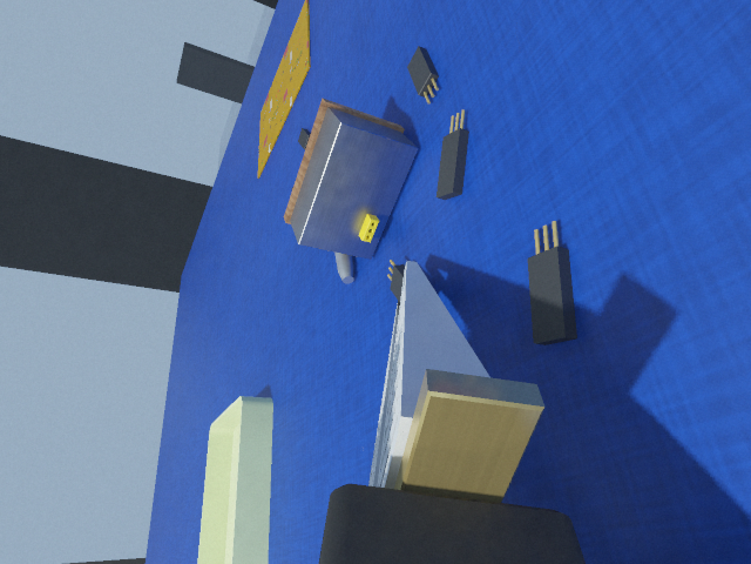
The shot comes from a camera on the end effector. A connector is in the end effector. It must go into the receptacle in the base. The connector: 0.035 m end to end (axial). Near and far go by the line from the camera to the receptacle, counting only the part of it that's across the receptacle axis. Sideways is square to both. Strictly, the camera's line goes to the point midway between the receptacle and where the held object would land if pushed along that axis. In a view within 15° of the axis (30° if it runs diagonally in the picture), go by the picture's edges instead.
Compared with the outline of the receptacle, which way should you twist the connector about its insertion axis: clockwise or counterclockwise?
Twist it clockwise.
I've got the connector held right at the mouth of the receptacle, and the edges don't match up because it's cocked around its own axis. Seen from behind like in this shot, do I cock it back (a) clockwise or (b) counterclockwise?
a
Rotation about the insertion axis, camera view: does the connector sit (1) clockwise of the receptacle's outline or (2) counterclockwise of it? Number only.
2
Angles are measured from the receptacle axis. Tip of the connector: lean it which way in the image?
Right
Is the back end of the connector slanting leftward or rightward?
It slants rightward.
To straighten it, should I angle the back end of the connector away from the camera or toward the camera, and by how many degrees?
Away from the camera, 4.9 degrees
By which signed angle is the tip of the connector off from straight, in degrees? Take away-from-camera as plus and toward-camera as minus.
+4.9°
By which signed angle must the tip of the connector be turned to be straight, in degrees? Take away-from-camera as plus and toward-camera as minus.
-4.9°
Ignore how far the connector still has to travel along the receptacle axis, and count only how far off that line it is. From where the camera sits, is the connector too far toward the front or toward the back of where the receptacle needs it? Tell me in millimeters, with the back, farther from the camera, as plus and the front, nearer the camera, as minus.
+5.7 mm
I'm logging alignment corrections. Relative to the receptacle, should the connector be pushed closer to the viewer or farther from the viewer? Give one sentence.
It should be pushed closer to the viewer.
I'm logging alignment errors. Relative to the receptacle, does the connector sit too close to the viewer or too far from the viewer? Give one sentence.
It sits too far from the viewer.
